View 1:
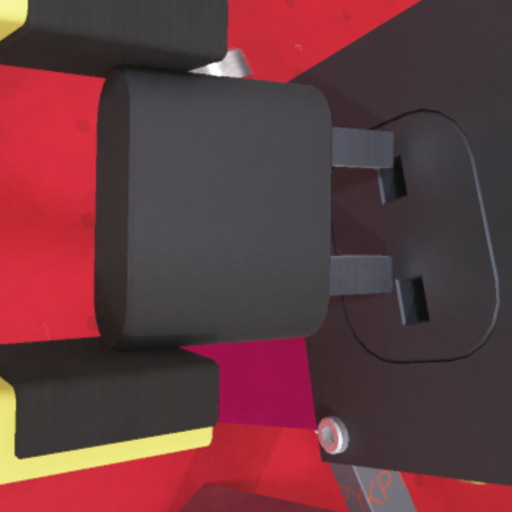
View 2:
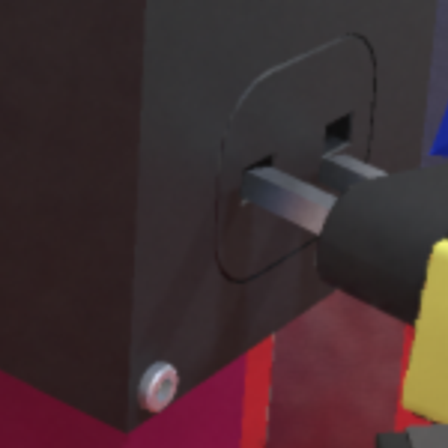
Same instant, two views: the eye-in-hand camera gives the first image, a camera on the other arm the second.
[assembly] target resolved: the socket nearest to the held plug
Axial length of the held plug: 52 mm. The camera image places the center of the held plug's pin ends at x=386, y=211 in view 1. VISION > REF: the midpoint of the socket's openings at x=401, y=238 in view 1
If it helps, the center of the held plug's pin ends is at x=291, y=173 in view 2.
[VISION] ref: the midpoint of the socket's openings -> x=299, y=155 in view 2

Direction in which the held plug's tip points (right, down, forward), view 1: [0.91, 0.02, 0.42]
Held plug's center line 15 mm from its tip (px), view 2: x=373, y=211
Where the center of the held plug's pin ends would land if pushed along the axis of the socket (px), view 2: x=281, y=169
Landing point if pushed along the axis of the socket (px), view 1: x=394, y=212
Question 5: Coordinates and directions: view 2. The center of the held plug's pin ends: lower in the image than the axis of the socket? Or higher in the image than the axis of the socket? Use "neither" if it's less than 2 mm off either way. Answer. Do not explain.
Lower
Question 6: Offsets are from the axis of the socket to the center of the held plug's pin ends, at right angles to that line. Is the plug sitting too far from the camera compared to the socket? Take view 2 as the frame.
No
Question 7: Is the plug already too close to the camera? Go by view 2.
Yes
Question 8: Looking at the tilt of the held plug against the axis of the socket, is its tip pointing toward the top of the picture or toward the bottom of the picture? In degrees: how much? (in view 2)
4° up
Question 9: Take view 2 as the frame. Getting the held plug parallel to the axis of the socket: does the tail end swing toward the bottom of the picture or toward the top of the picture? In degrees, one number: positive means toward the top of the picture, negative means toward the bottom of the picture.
4
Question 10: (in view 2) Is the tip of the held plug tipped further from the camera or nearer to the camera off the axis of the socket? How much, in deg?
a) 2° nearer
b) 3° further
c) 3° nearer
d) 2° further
a
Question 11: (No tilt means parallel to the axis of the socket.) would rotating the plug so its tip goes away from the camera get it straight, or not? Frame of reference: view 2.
yes
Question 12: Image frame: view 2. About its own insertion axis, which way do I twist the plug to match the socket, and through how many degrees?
Counterclockwise, through 14 degrees.
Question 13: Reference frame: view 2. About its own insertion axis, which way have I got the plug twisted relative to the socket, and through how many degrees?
Clockwise, through 14 degrees.
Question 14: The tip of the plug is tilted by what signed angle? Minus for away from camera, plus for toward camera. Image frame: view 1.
+5°
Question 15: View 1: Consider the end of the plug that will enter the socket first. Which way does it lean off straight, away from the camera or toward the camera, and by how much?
Toward the camera, 5°
